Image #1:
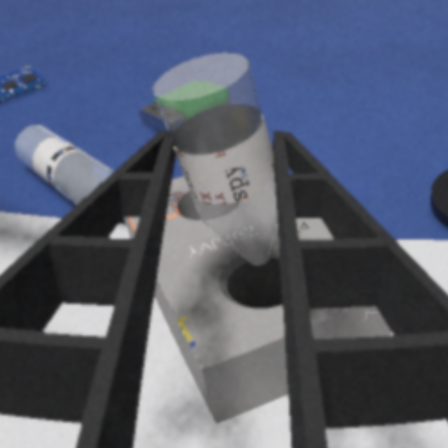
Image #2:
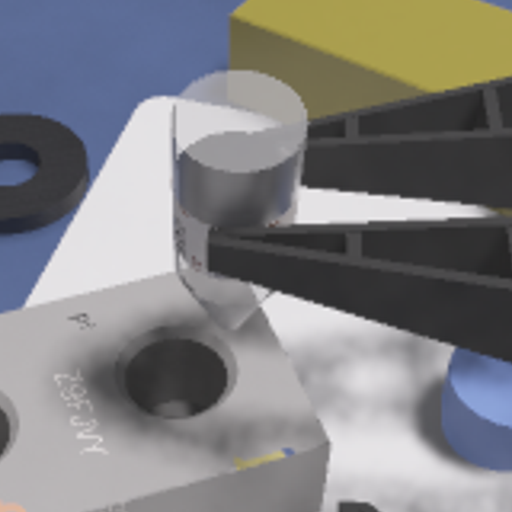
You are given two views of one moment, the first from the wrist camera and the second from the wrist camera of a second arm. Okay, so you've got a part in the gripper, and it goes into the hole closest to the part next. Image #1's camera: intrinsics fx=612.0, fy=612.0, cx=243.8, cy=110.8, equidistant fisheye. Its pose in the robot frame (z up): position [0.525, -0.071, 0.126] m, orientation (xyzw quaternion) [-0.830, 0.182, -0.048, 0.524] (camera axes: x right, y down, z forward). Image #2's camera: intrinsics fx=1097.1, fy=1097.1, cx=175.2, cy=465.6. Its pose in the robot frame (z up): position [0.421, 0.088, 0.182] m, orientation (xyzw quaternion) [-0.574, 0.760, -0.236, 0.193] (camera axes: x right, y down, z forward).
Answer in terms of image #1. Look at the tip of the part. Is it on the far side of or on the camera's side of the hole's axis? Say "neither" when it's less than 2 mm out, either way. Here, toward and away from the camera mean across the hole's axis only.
camera's side

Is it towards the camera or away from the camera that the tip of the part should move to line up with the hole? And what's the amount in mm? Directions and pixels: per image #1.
10.6 mm away

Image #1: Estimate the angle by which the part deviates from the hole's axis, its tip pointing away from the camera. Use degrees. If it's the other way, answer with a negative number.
0.9

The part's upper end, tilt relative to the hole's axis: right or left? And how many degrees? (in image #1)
8.2 degrees left

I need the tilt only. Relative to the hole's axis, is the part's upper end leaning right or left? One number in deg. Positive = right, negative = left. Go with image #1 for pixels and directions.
-8.2

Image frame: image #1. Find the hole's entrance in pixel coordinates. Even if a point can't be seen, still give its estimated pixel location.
(263, 277)

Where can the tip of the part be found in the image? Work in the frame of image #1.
(259, 258)

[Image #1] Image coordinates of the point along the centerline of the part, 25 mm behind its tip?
(233, 179)

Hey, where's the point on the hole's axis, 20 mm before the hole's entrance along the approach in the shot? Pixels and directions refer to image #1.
(256, 221)

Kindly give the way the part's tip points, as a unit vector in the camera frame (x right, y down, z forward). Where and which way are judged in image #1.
[0.25, 0.85, 0.46]

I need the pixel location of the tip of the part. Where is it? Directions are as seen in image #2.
(228, 318)

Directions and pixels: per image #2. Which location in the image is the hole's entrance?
(176, 370)

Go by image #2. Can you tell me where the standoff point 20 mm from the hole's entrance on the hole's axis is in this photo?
(173, 303)

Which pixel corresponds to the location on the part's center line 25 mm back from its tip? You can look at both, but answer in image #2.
(233, 235)

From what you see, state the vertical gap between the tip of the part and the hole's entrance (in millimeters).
16.3

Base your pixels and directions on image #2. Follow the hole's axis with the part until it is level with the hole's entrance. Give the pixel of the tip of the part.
(227, 373)

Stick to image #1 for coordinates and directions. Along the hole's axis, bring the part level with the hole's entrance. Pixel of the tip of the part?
(265, 303)
